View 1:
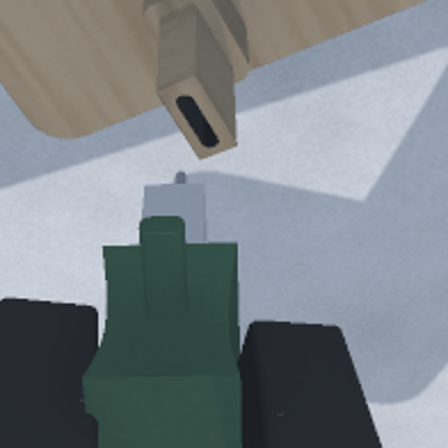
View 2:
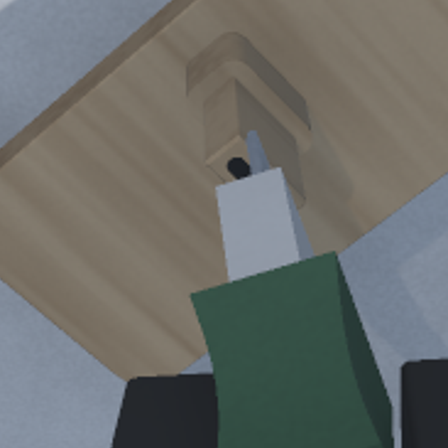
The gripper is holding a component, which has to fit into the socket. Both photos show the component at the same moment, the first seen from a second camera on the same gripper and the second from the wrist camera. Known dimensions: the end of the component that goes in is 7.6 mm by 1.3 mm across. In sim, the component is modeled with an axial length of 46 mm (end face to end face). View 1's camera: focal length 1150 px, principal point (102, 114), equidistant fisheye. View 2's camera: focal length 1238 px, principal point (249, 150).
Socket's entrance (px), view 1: (197, 121)
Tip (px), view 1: (182, 191)
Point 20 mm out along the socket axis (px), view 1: (198, 248)
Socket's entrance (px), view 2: (256, 184)
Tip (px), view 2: (258, 149)
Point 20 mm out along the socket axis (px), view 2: (267, 292)
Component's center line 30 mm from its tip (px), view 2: (302, 381)
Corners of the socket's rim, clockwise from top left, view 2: (225, 165), (237, 156), (286, 203), (274, 213)
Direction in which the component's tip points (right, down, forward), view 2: [-0.11, -0.64, 0.76]
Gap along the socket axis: 4.6 mm
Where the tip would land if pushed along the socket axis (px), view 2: (256, 128)
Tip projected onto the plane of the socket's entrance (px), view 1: (182, 164)
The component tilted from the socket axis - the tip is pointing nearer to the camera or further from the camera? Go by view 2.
Nearer
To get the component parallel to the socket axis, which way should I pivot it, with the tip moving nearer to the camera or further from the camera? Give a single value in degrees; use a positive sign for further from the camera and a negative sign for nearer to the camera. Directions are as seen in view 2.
12
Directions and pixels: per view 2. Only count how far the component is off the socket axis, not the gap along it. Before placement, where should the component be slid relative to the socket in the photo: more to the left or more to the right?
It should be slid more to the left.
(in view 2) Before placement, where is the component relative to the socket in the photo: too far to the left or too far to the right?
It's too far to the right.
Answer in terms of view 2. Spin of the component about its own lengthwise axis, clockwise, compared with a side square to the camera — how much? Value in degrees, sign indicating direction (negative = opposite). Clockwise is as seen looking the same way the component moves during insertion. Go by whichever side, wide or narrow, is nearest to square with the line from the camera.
-8
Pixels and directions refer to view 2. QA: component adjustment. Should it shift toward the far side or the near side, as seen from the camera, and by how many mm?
Far side, 6.7 mm
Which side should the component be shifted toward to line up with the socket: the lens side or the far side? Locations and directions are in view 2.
the far side
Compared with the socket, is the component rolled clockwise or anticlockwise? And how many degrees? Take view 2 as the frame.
Clockwise, 23°
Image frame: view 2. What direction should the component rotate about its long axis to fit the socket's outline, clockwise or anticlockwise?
Anticlockwise
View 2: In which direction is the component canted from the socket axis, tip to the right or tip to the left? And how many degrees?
Left, 3°
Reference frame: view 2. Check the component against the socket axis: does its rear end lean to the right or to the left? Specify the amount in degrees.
Right, 3°
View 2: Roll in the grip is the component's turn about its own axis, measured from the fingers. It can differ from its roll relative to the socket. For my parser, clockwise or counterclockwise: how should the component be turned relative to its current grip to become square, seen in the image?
clockwise
